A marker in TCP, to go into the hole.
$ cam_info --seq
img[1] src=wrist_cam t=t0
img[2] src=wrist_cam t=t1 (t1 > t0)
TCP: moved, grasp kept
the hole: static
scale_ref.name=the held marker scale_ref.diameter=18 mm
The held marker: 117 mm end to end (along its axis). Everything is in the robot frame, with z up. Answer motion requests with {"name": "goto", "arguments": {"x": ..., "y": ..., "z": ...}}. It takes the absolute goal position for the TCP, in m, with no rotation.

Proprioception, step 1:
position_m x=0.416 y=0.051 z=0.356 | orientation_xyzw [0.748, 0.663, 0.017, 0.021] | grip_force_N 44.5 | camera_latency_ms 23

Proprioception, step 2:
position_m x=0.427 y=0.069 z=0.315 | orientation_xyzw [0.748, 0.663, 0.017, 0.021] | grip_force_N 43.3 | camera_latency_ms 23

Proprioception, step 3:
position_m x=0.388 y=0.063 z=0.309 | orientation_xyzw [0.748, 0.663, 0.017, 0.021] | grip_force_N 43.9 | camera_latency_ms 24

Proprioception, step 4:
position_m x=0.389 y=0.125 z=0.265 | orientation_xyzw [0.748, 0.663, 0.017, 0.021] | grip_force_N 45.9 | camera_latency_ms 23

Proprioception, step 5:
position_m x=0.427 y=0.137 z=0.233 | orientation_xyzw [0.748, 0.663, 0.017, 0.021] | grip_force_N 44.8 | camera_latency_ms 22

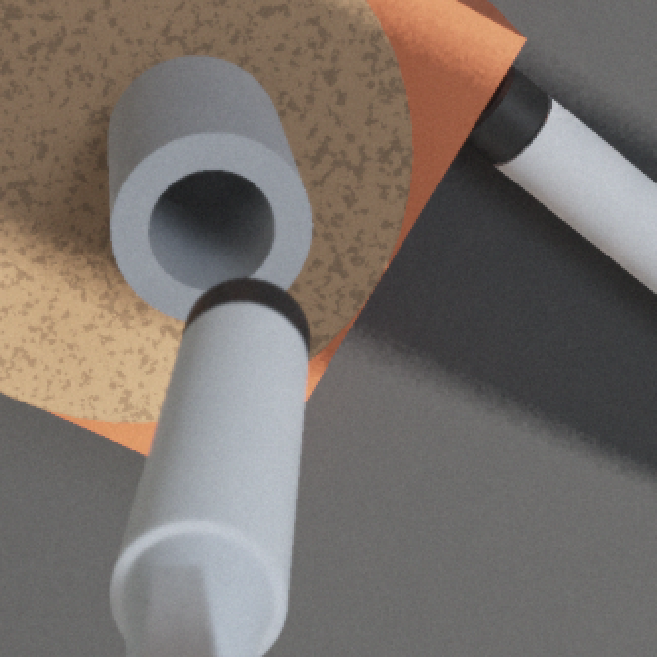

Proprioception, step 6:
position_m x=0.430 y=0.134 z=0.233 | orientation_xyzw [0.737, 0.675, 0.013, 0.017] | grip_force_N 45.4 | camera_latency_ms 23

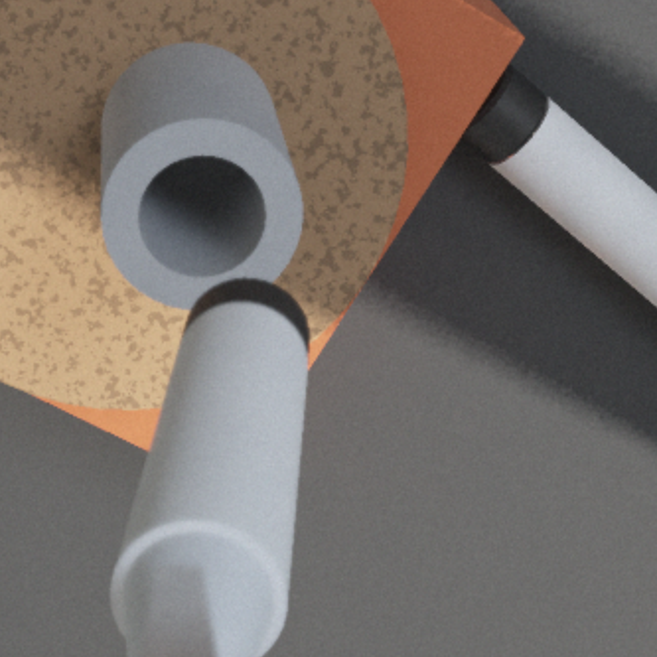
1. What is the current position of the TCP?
x=0.430 y=0.134 z=0.233
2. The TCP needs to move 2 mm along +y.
{"name": "goto", "arguments": {"x": 0.430, "y": 0.136, "z": 0.233}}
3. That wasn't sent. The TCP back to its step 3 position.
{"name": "goto", "arguments": {"x": 0.388, "y": 0.063, "z": 0.309}}
